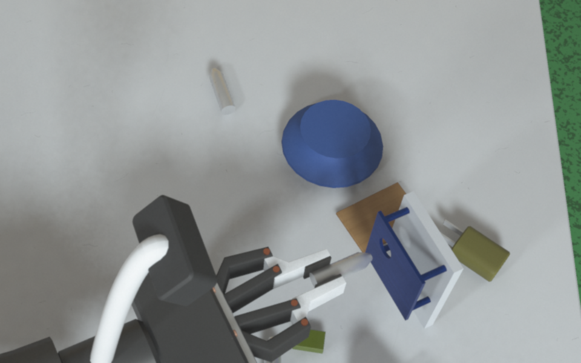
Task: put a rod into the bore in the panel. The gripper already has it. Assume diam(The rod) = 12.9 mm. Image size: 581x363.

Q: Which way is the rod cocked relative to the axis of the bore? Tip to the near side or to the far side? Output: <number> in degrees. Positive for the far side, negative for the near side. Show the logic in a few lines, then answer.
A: If it were straight, the rod would be seen about 71° from end-on
It's seen about 71° from end-on
Its tail end leans 71 - 71 = 0°
Answer: 0

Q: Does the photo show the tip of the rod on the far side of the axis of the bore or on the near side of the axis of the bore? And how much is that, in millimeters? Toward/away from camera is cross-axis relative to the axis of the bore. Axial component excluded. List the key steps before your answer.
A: Tip at (370, 256), bore at (385, 248)
Gap along the axis ≈ 11.3 mm
Pushed straight in, it lands at (384, 250)
Its miss has a component of 1.5 px to the far side
Scale that way ≈ 0.49 px/mm
Offset = 1.5 / 0.49 = 3.1 mm
Answer: 3.1 mm to the far side
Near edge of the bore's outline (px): (388, 246)
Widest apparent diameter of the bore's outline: 23 px
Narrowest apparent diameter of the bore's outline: 8 px
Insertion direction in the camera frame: [0.89, -0.35, 0.28]
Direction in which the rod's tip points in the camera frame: [0.89, -0.35, 0.28]
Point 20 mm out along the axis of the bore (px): (360, 258)
